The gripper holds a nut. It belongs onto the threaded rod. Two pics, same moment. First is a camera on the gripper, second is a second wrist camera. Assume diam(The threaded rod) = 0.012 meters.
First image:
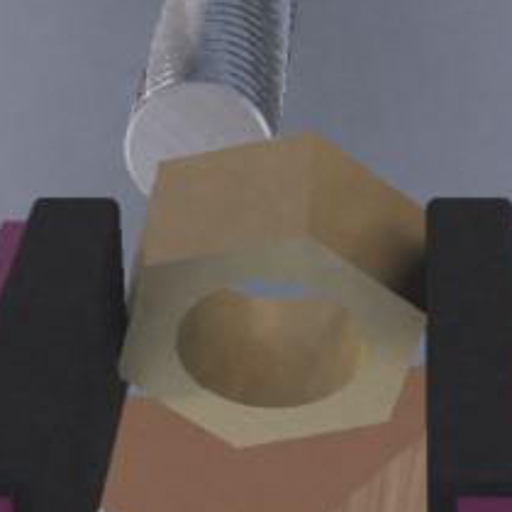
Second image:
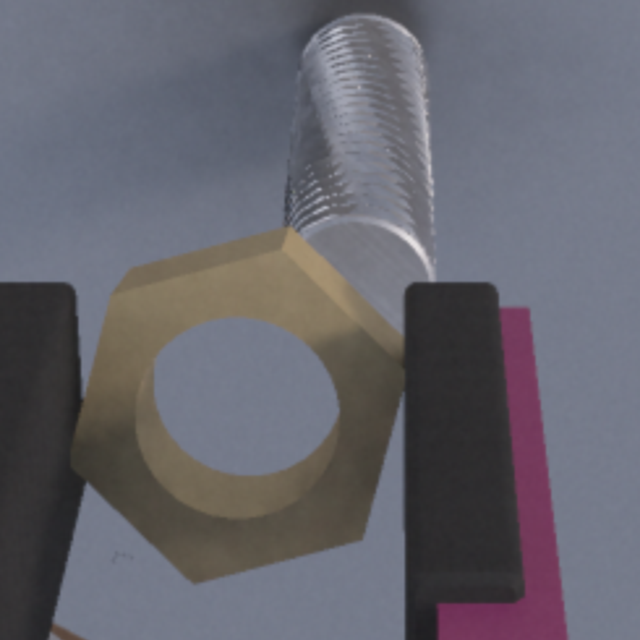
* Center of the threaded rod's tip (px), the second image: (355, 289)
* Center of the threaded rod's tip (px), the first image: (199, 152)
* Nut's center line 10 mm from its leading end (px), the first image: (270, 344)
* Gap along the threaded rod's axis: 13.7 mm
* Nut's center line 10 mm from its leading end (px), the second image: (237, 417)
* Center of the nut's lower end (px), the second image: (248, 382)
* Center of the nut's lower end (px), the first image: (277, 238)
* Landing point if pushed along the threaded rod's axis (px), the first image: (289, 153)
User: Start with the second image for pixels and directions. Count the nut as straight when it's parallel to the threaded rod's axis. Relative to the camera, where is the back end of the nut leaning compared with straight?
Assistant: Toward the camera
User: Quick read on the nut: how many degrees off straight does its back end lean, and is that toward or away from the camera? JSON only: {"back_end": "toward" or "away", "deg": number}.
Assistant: {"back_end": "toward", "deg": 17.1}
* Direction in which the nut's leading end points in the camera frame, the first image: [0.00, -0.64, 0.77]
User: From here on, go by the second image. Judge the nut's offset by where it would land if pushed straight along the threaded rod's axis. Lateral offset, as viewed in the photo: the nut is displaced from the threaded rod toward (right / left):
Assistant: Left
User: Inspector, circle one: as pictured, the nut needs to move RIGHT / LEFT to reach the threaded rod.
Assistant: Right
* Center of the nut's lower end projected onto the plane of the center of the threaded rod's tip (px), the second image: (260, 288)
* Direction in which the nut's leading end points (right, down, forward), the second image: [0.00, -0.10, 1.00]
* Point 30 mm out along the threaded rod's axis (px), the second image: (347, 518)
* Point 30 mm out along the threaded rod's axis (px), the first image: (153, 359)
